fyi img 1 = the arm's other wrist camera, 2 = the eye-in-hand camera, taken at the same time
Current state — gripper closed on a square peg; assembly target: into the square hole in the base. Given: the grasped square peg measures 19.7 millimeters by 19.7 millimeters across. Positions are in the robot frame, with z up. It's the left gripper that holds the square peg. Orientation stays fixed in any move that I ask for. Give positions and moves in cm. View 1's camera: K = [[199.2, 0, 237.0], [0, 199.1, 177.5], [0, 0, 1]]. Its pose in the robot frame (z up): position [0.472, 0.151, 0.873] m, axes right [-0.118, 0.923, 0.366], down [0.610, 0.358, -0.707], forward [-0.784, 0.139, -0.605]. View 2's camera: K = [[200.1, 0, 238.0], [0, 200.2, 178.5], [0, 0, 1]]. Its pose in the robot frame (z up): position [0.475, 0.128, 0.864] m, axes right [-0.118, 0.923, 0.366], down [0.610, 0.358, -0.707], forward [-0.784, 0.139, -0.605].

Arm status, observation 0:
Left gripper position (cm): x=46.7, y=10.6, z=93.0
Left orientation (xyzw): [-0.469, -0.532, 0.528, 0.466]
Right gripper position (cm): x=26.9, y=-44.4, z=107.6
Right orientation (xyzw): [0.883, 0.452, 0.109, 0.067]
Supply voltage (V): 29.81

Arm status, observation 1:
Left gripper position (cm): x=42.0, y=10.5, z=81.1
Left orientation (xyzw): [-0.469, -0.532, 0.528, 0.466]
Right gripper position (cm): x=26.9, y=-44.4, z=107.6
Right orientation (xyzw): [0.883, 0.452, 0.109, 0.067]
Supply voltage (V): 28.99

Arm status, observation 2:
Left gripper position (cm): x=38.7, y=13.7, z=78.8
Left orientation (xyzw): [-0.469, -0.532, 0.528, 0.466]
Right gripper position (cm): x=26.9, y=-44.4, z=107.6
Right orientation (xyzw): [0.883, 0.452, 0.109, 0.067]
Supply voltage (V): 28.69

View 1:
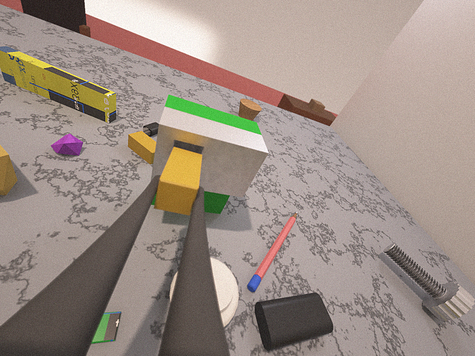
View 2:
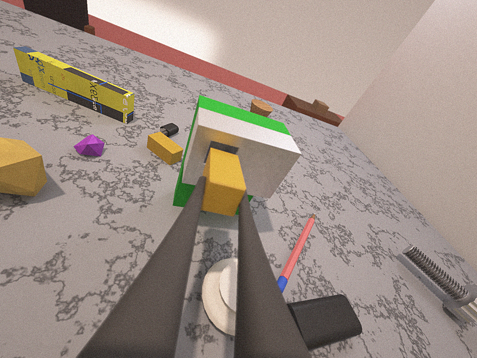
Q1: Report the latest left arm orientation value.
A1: [-0.469, -0.532, 0.528, 0.466]
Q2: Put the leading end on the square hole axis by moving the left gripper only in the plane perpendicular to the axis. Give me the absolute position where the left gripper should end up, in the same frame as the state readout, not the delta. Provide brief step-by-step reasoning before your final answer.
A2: Now at x=38.7, y=13.7, z=78.8
Move by x=0.0, y=0.0, z=0.2
x: 38.7 + 0.0 = 38.7
y: 13.7 + 0.0 = 13.7
z: 78.8 + 0.2 = 79.0
Answer: x=38.7, y=13.7, z=79.0
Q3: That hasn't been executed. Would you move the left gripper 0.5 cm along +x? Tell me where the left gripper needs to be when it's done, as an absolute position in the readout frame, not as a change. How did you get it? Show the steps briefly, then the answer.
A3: Now at x=38.7, y=13.7, z=78.8
Move by x=0.5, y=0.0, z=0.0
x: 38.7 + 0.5 = 39.2
y: 13.7 + 0.0 = 13.7
z: 78.8 + 0.0 = 78.8
Answer: x=39.2, y=13.7, z=78.8
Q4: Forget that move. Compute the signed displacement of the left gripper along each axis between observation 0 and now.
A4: x=-8.0, y=3.1, z=-14.2
